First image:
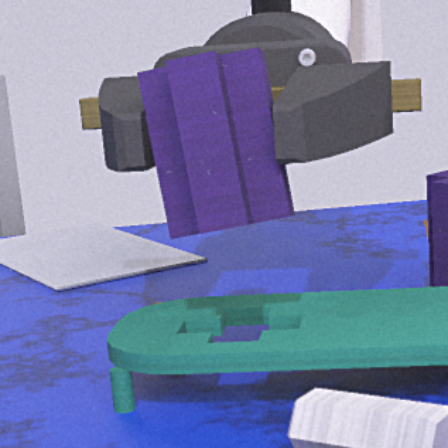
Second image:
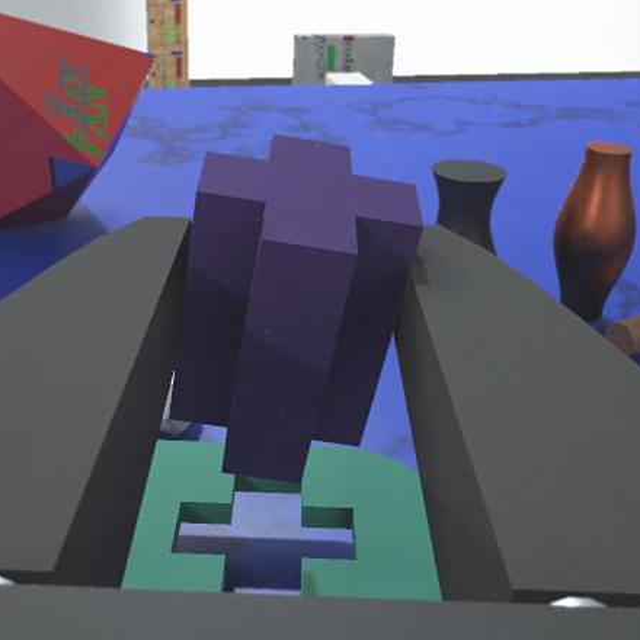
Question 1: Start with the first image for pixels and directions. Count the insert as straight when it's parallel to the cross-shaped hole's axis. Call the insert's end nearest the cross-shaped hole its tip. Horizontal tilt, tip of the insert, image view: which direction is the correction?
Left
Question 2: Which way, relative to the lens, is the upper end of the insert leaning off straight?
Away from the lens
